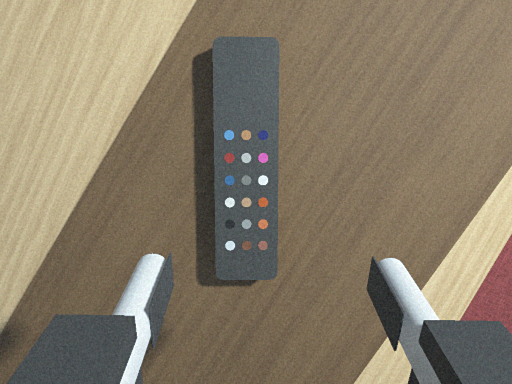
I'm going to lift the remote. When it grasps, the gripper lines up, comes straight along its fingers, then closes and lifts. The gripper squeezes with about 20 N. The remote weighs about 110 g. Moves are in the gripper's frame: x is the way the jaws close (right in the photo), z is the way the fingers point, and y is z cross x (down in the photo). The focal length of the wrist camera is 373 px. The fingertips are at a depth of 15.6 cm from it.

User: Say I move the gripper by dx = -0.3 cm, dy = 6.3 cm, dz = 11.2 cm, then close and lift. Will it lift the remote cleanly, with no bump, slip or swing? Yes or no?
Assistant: Yes

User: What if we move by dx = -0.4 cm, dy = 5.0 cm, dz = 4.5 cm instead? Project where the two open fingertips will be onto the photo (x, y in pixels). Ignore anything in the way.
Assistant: [186, 298] and [328, 300]
